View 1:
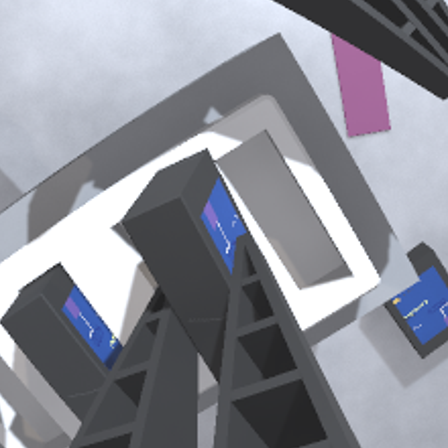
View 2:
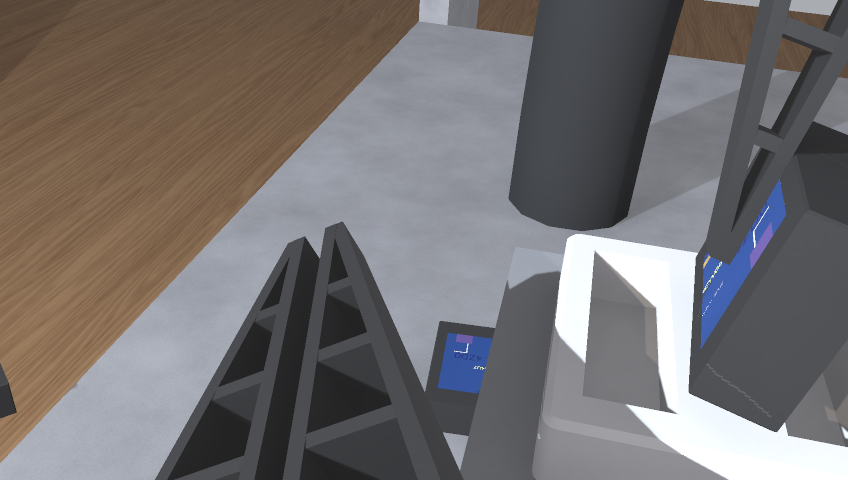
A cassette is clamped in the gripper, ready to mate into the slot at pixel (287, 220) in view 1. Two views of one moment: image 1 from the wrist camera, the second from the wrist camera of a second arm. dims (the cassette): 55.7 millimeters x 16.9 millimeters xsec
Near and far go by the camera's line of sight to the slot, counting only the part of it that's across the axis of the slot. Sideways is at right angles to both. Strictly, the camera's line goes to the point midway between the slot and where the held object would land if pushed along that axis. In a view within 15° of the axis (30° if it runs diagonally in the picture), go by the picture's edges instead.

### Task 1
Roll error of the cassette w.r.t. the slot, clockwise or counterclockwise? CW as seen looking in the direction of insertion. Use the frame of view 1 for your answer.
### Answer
clockwise
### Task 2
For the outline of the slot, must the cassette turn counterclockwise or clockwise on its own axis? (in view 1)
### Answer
counterclockwise
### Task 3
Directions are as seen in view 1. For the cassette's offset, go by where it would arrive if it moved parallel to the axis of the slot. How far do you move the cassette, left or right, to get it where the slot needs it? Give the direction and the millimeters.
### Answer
20.3 mm right
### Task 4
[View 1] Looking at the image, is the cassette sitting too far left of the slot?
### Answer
Yes
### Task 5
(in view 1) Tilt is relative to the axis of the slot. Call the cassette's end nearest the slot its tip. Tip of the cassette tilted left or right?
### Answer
Right
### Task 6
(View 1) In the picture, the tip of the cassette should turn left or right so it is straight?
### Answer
left
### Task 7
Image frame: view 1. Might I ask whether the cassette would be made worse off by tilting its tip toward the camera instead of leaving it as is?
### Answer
Yes
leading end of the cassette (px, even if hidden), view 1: (224, 237)
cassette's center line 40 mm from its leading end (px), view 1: (203, 302)
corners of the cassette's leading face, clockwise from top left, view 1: (160, 170), (207, 149), (284, 300), (240, 316)
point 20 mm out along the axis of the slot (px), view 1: (297, 236)
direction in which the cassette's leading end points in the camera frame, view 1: [0.03, -0.44, 0.90]
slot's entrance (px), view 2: (630, 320)
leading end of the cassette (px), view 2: (729, 334)
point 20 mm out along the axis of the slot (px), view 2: (649, 245)
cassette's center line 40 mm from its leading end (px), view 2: (835, 171)
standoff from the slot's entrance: 6.4 mm
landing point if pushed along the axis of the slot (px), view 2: (721, 357)
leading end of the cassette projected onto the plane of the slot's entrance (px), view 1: (223, 232)
